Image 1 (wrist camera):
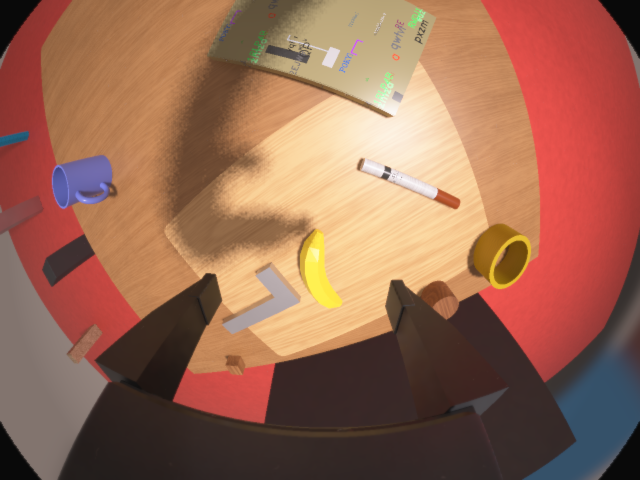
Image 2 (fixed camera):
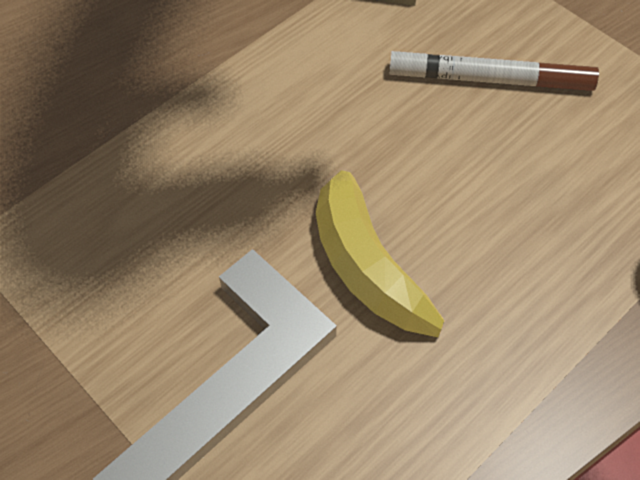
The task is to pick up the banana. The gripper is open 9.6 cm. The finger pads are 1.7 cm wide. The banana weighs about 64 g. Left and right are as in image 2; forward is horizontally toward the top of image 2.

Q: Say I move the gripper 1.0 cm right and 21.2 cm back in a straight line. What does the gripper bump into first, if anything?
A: Nothing
